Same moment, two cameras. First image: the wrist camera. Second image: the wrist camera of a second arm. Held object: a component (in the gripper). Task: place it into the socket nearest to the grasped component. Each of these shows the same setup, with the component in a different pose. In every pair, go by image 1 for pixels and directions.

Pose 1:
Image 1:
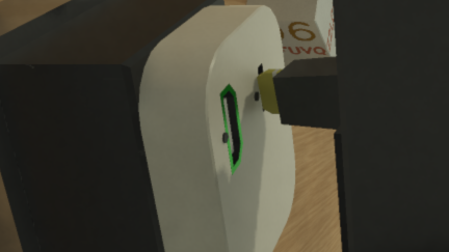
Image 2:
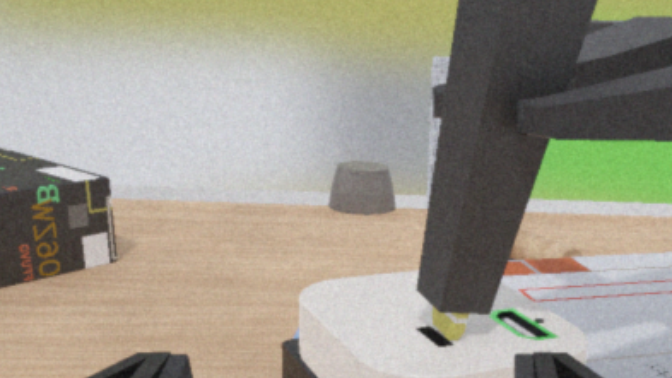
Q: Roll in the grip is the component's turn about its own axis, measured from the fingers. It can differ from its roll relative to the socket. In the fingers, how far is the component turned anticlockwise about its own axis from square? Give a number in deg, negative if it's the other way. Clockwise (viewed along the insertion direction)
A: -7.2

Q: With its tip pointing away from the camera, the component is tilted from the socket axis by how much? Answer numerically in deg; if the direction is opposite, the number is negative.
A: 9.8

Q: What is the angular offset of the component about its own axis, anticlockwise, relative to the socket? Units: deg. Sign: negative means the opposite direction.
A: -1.2

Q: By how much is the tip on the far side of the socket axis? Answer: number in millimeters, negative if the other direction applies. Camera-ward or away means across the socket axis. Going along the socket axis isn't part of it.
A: -2.0
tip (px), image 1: [261, 91]

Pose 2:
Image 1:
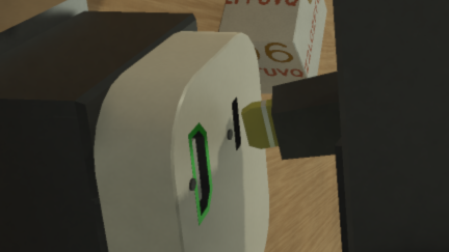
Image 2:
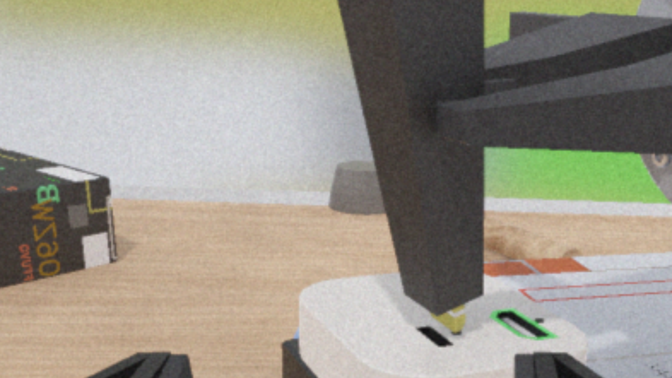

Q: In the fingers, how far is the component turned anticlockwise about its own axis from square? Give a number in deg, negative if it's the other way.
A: -0.5

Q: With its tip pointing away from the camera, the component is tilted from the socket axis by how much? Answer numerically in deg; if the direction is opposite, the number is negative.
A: -8.7

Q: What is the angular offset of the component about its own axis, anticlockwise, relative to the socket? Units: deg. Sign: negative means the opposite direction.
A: 8.4

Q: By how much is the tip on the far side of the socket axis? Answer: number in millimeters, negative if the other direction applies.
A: -2.2
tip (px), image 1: [245, 127]
